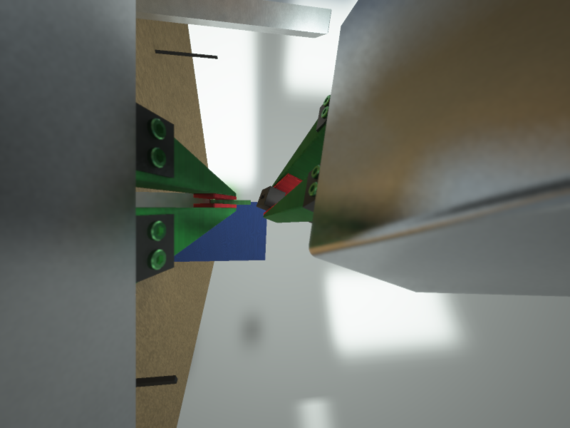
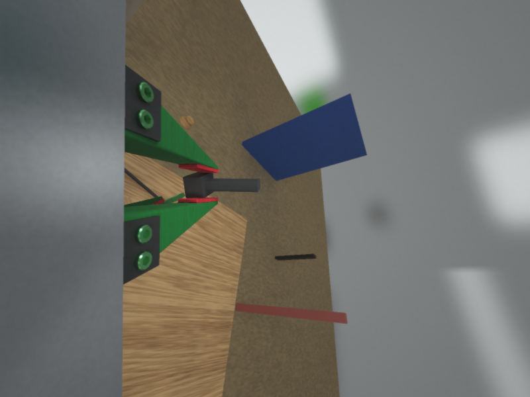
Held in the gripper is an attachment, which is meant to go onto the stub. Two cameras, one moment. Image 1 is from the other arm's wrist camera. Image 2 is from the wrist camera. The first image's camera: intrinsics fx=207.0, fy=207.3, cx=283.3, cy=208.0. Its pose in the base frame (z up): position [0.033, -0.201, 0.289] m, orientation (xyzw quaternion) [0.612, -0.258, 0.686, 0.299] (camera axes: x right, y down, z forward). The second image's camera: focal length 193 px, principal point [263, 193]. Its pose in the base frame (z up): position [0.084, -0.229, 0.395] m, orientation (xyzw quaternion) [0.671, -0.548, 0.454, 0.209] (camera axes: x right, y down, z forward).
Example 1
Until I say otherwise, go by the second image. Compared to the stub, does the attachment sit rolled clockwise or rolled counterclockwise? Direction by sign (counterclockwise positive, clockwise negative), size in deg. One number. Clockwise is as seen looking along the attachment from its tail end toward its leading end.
-4

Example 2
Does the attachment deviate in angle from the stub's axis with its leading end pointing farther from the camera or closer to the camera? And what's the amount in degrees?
3 deg closer
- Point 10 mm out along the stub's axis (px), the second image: [193, 191]
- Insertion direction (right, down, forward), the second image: [-0.90, 0.32, 0.28]
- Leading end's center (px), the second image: [191, 184]

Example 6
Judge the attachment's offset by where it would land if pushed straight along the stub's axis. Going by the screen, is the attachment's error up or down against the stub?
The error is up on the screen.

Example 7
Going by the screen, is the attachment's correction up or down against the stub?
The correction is down on the screen.

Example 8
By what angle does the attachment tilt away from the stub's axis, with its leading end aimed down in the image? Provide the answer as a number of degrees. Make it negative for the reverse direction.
-21

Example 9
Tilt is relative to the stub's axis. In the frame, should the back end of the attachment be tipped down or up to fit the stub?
up
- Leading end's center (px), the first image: [262, 196]
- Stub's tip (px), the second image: [181, 196]
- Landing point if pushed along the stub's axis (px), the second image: [179, 189]
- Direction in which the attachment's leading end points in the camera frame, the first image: [-0.86, -0.36, -0.35]

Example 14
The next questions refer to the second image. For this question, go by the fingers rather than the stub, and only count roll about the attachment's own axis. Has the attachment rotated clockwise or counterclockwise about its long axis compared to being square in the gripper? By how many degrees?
16 deg counterclockwise

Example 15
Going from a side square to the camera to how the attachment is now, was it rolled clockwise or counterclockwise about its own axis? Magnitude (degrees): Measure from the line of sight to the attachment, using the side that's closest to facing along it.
14 deg counterclockwise
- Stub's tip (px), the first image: [249, 202]

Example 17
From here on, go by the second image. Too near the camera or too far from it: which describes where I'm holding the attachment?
Too far from it.

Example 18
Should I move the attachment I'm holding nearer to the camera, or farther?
I should move it nearer.
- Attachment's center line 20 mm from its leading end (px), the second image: [220, 184]
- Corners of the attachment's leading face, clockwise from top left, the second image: [182, 176], [196, 171], [199, 191], [185, 198]
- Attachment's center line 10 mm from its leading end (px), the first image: [275, 202]
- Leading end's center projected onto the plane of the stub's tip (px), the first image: [248, 196]
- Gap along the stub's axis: 9.9 mm
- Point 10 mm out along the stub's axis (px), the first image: [263, 202]
